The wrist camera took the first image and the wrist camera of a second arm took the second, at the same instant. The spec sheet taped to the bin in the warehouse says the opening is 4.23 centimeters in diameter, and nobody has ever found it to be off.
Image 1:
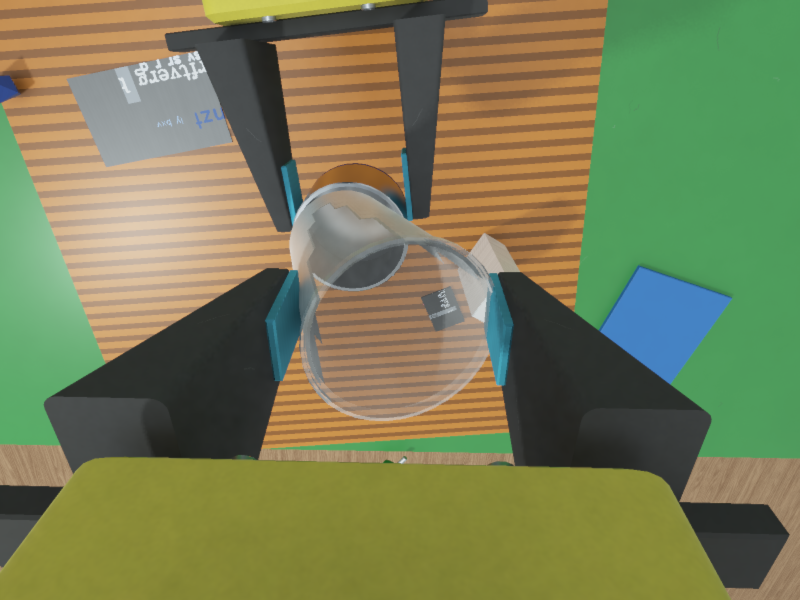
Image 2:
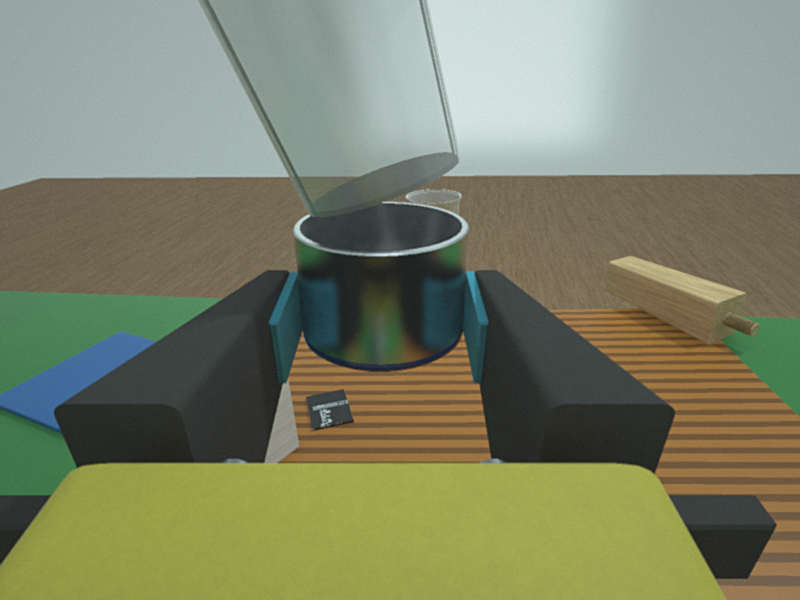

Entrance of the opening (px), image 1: [350, 240]
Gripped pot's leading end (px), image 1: [344, 243]
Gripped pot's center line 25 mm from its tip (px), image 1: [361, 269]
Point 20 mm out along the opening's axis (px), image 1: [344, 260]
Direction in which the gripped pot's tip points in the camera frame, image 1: [-0.32, -0.43, 0.85]
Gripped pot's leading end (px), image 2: [383, 184]
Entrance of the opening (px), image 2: [381, 223]
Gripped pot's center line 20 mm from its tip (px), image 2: [353, 102]
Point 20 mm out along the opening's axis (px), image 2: [379, 144]
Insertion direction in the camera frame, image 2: [0.00, 0.90, 0.43]
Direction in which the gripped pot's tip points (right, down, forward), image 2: [0.33, 0.86, 0.39]
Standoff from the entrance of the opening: 11.1 mm
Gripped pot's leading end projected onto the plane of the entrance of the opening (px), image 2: [384, 227]
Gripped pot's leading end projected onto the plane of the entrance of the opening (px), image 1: [347, 233]
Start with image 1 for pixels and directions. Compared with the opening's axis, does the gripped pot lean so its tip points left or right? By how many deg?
Left, 18 deg
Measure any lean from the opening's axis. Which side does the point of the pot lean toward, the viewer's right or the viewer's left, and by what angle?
The viewer's left, 18°
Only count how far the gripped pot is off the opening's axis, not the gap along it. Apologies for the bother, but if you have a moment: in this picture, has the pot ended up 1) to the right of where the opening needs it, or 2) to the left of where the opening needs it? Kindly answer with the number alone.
2
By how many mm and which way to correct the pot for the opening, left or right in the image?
1.9 mm right
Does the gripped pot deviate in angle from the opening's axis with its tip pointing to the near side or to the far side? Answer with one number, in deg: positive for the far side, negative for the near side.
7
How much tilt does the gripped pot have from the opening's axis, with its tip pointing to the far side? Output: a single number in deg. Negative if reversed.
7
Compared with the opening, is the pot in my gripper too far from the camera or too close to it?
It's too close to the camera.
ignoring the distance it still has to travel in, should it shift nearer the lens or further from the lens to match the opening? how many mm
further from the lens, 2.4 mm
